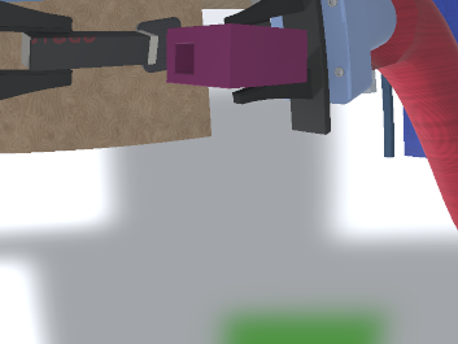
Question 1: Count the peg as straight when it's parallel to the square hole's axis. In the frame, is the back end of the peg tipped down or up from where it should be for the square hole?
down
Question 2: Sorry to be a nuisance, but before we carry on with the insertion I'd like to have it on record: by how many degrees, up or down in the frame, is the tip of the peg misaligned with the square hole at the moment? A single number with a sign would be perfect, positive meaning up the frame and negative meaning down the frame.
+3.0°
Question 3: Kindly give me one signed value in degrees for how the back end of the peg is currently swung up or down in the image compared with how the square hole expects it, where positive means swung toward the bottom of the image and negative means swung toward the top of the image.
+3.0°
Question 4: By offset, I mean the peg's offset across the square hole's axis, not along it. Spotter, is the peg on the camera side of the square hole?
Yes
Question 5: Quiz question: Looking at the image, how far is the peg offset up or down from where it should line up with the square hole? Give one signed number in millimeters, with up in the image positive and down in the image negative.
+4.0 mm
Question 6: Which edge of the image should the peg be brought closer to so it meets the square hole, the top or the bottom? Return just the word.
bottom
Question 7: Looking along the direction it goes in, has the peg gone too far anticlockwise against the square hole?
No
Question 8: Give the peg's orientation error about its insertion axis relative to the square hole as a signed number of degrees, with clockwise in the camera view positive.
13.3°
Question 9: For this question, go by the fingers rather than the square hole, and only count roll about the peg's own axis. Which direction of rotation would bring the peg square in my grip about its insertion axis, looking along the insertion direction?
Counterclockwise
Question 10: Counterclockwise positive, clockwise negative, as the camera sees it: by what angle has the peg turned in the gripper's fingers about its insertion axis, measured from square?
-13.3°
